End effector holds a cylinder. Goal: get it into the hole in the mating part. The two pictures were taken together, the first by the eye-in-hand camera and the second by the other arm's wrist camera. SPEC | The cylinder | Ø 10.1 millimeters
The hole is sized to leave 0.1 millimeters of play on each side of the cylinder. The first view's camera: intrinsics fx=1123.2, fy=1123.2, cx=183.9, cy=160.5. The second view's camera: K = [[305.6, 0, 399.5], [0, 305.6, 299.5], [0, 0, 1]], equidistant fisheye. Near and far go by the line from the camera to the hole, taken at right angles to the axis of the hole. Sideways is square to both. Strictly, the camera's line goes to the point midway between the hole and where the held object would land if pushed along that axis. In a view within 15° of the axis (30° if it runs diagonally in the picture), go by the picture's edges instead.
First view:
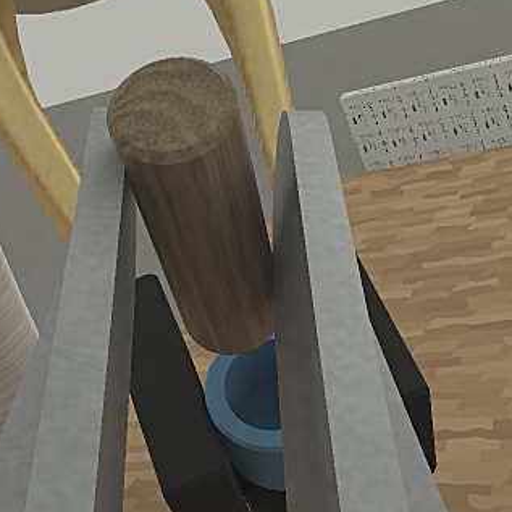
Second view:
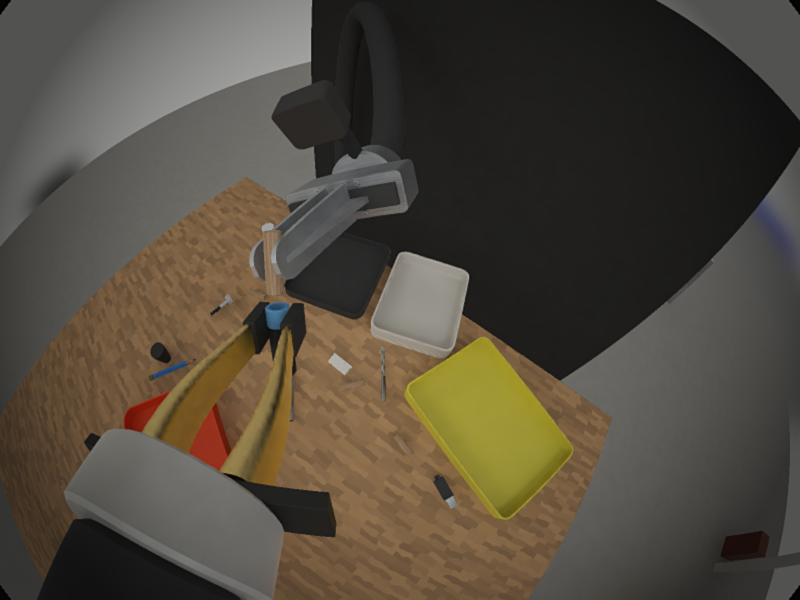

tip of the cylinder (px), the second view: (275, 293)
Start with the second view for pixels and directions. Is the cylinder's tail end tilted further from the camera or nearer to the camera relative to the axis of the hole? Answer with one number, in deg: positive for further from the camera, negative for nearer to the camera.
3
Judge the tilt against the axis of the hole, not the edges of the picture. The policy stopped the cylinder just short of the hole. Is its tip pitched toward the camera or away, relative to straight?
Its tip is pitched toward the camera.
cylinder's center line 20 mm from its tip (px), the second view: (273, 258)
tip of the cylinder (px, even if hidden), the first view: (233, 311)
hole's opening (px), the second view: (277, 306)
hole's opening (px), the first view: (272, 383)
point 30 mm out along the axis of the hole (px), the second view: (273, 255)
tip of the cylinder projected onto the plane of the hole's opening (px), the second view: (277, 309)
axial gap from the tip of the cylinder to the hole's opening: 9.4 mm
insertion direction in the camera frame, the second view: [-0.05, 0.93, 0.36]
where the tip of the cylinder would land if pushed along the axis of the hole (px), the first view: (247, 354)
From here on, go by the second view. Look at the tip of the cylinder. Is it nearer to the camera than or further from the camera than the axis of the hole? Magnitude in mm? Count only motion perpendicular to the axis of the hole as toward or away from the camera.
4.4 mm nearer
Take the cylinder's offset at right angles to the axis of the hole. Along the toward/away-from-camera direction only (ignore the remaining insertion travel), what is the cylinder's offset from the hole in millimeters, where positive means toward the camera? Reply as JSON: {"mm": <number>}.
{"mm": 4.4}
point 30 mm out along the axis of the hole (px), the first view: (225, 226)
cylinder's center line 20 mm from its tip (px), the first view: (201, 206)
